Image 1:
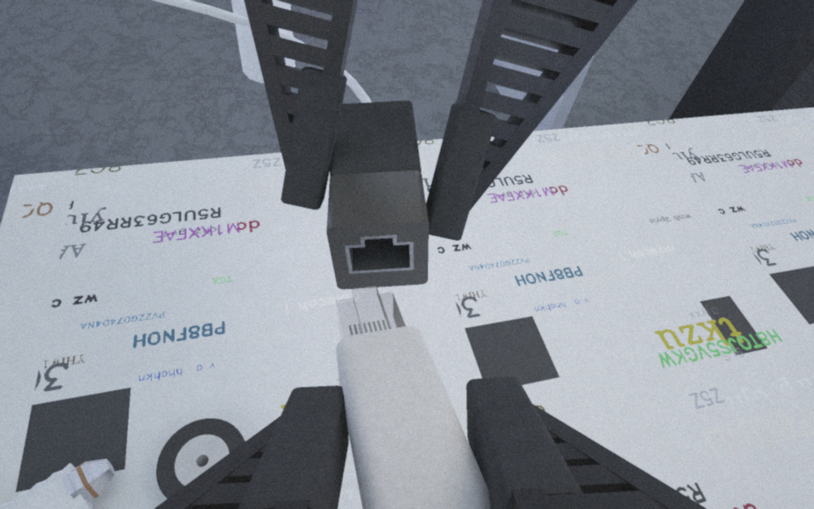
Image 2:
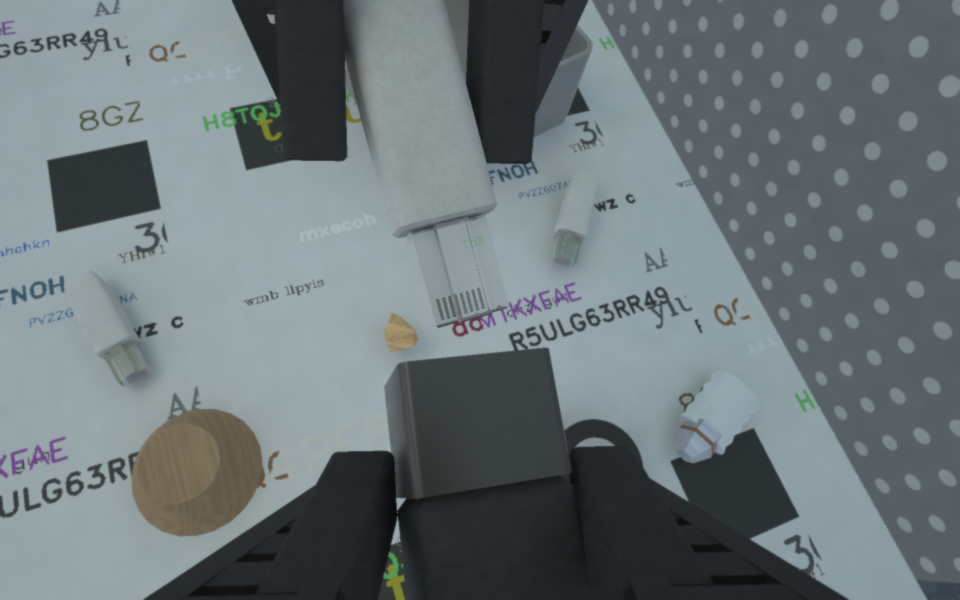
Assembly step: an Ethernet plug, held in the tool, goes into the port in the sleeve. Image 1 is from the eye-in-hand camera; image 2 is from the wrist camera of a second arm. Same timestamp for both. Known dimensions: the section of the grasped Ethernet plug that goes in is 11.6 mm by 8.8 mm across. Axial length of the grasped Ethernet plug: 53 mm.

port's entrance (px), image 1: [380, 257]
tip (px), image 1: [365, 308]
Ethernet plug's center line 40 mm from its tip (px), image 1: [415, 478]
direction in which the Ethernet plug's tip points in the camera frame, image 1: [-0.25, -0.50, 0.83]
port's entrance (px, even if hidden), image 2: [461, 369]
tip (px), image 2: [468, 317]
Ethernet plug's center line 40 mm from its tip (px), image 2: [402, 64]
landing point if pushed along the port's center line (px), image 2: [477, 373]
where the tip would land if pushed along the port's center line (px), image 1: [364, 275]
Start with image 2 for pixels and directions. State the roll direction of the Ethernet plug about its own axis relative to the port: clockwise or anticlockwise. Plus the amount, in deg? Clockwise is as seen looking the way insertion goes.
clockwise, 4°
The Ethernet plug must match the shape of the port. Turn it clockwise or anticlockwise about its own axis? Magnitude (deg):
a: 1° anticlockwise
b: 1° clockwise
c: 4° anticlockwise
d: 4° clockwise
c
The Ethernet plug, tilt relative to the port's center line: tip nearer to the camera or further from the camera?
further
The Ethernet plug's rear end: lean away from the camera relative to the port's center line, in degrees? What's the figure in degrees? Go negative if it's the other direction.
-18
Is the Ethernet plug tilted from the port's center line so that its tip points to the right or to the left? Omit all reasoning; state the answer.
right
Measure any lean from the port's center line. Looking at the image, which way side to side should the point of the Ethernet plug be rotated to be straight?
Left
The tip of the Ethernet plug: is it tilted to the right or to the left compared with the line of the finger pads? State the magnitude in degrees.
right, 12°
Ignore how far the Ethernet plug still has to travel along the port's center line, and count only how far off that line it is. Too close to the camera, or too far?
Too far.
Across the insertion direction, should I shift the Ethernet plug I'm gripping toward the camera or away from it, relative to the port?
I should shift it toward the camera.
